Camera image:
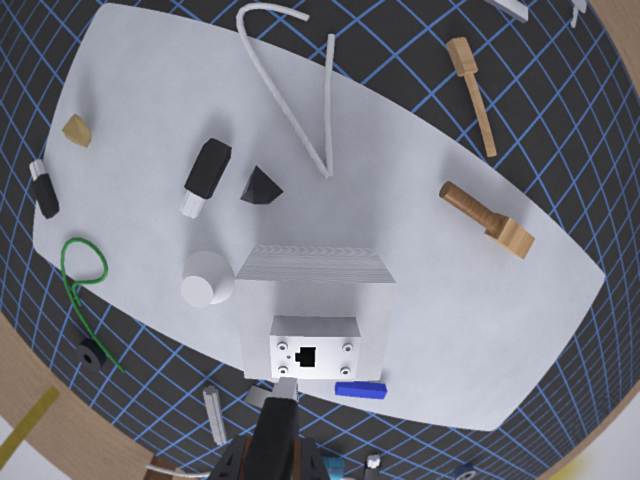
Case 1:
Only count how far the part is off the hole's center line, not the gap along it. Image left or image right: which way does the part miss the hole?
Image left
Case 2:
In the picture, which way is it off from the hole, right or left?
left
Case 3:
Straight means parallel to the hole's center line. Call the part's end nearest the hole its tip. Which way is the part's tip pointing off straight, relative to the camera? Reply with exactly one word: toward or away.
away
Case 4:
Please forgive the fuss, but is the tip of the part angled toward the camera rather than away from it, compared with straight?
No
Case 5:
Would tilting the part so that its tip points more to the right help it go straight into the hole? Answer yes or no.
no
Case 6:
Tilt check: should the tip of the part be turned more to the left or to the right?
left
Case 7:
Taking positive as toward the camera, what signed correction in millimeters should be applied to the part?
-2 mm
